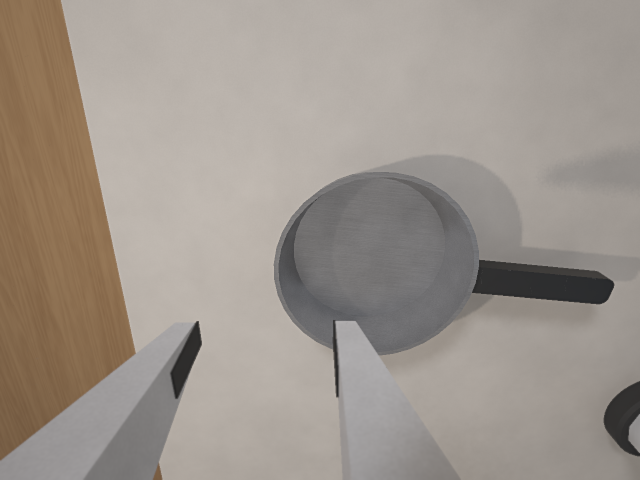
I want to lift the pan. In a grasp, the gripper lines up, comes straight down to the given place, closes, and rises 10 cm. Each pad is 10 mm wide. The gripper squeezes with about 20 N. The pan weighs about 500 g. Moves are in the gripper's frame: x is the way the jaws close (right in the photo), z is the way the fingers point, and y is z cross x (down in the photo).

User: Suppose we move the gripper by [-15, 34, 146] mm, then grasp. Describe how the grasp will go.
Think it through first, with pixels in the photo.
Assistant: Open fingertips: [242, 251] and [304, 250]
Their height above the table: 33 mm
Way in: clear.
The fingers overlap it by 9 mm from their tips.
Width at the pads: 8 mm
Once gripped, the pads press on it about 15° from head-on.
Weight: about 500 g
Center of mass: [380, 258], 80 mm horizontally from the middle of where it's gripped
That's more twist than the pads can resist.
Answer: It swings in the fingers, since they grip too far from its center of mass.

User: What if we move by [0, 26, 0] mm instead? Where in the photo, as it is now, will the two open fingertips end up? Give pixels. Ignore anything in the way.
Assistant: [209, 390] and [332, 389]

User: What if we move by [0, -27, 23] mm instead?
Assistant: [209, 236] and [330, 235]

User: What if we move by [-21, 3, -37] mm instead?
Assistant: [80, 429] and [256, 427]

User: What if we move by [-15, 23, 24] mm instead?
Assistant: [188, 344] and [295, 343]

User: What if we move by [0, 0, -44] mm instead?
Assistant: [149, 441] and [339, 439]

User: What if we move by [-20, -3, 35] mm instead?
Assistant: [175, 278] and [282, 277]

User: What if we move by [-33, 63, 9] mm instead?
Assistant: [149, 442] and [255, 441]

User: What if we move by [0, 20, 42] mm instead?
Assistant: [231, 315] and [329, 314]
